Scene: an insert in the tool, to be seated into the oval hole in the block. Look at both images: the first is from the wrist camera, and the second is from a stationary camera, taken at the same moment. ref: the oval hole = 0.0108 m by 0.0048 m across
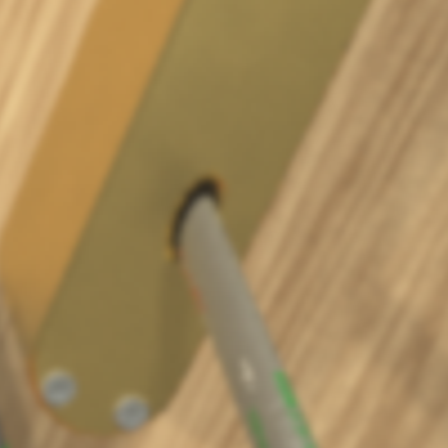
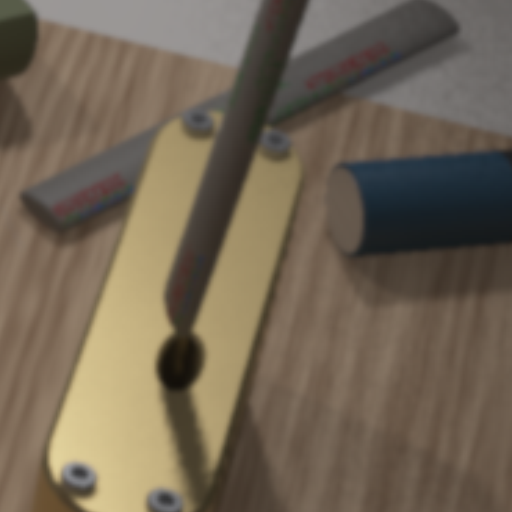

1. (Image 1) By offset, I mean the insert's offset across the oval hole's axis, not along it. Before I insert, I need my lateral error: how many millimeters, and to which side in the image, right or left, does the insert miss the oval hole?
1.5 mm, left

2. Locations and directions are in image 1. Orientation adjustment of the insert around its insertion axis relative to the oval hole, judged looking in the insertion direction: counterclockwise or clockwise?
clockwise

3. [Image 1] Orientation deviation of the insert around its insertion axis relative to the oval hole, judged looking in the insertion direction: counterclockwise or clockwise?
counterclockwise

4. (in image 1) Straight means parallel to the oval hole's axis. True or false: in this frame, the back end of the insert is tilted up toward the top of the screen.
False

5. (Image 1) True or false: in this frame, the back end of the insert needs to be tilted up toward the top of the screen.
True
